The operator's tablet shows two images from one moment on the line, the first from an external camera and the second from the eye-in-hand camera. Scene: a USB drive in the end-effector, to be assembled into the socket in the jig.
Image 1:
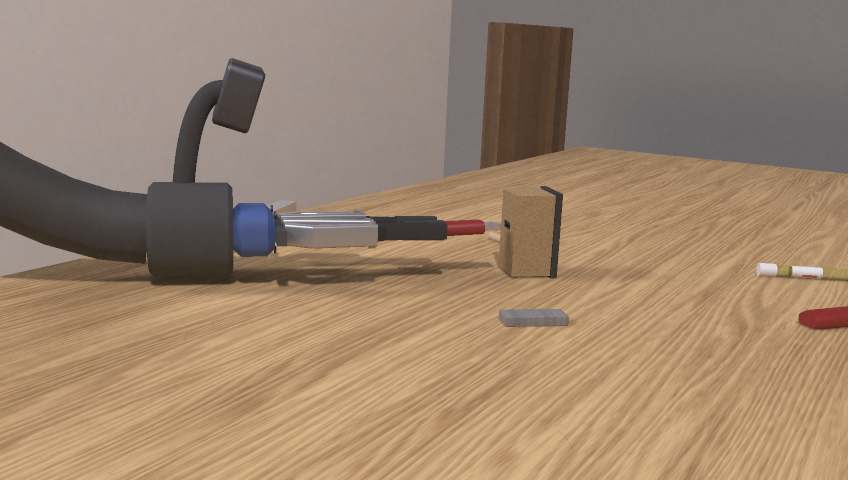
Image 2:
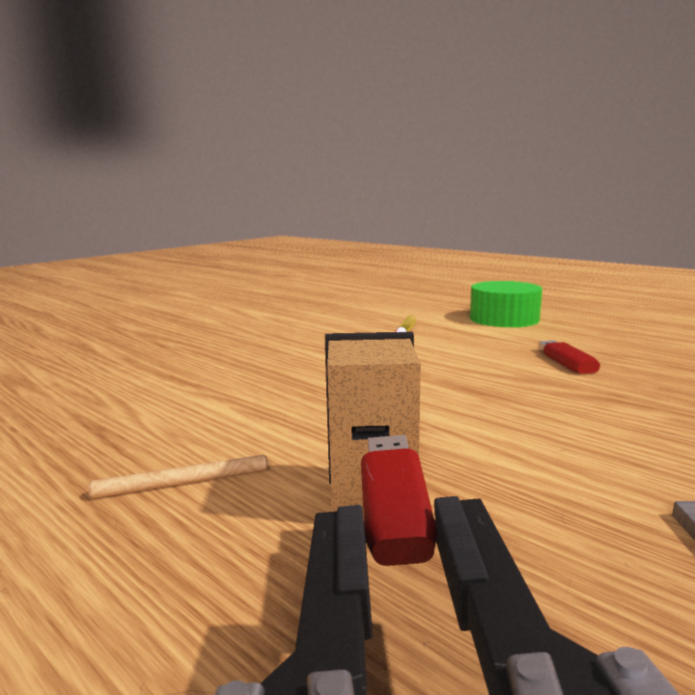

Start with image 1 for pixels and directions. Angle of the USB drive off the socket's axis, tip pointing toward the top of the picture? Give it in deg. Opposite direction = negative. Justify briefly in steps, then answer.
Tip at (498, 225)
30 mm back along its center line: (456, 227)
If it were straight, that would be at (456, 225)
The difference has a component of 2.0 px toward the bottom of the picture
At about 1.45 px/mm, that's 2.0 / 1.45 = 1.4 mm
Its tail end leans asin(1.4 / 30) = 3° that way, so its tip points toward the top of the picture
Answer: 3

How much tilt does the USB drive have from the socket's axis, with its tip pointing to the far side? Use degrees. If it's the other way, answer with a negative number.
-1

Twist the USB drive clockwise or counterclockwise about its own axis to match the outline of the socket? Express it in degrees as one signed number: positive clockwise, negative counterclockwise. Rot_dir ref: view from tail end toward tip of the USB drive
4

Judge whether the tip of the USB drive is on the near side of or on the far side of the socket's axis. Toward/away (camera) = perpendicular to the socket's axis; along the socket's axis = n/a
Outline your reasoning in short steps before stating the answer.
Image 1: tip at (498, 225), socket at (507, 224)
Image 2: tip at (387, 442), socket at (370, 432)
Let g be the gap along the axis, d the offset away from image 1's camera, and s the offset downward in image 1
s ≈ 0.7 mm
In image 1 it looks 6.1 mm out along the axis: 0.95 g + 0.32 d = 6.1
In image 2 it looks 4.8 mm across the axis (right is positive): -0.99 d + 0.1 s = 4.8
Solving: g = 8.0 mm, d = -4.8 mm
Answer: near side

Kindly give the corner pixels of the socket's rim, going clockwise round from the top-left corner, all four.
(504, 219), (510, 223), (509, 230), (504, 226)

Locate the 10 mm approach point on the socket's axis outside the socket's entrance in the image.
(493, 224)

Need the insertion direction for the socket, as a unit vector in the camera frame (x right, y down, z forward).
[0.97, -0.01, 0.23]

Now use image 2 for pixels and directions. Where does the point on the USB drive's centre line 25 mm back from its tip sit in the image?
(393, 487)

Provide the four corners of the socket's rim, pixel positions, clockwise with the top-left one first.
(351, 426), (389, 425), (389, 439), (351, 440)

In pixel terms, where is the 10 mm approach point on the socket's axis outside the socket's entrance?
(372, 446)

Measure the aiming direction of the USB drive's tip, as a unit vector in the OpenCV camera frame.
[-0.01, -0.33, 0.94]

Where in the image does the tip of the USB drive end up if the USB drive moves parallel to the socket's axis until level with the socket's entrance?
(385, 431)

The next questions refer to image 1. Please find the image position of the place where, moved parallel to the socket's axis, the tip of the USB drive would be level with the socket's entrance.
(509, 225)
